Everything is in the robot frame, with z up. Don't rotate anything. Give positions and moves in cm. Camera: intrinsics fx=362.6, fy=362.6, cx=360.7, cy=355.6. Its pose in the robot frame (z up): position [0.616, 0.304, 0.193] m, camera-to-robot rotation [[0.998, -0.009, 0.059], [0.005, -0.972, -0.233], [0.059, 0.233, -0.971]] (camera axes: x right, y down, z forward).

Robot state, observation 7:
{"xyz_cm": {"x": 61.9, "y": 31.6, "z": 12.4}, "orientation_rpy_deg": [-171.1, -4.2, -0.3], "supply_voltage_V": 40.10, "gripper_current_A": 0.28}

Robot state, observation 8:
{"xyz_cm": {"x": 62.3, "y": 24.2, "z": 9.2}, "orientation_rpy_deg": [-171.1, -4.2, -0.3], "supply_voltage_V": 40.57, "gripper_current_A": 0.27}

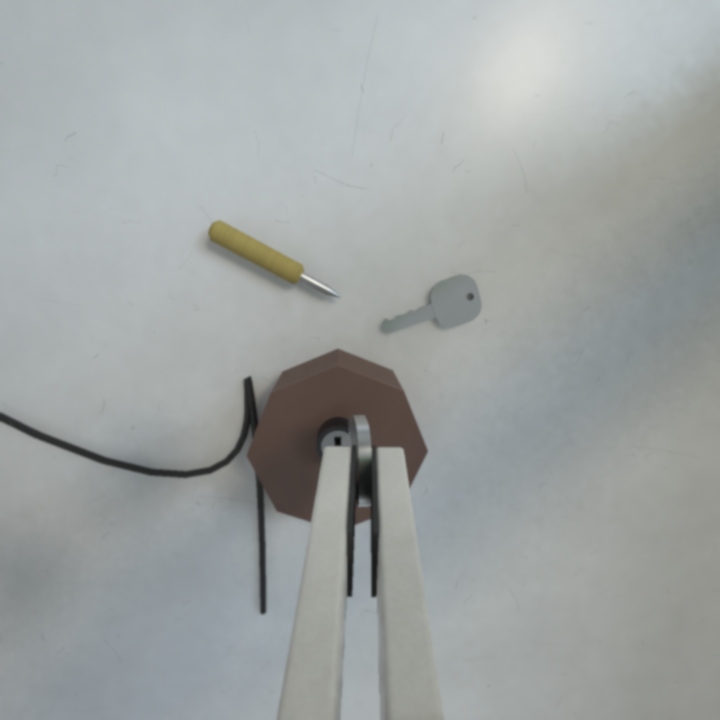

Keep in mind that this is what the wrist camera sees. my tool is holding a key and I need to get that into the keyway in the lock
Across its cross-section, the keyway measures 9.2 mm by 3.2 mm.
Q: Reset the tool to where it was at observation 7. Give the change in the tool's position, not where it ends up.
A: {"x": -0.4, "y": 7.4, "z": 3.2}
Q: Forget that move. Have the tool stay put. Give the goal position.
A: {"x": 62.3, "y": 24.2, "z": 9.2}
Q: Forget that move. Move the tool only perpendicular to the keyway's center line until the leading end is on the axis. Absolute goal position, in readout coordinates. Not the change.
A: {"x": 61.7, "y": 23.0, "z": 9.2}
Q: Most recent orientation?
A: [-171.1, -4.2, -0.3]
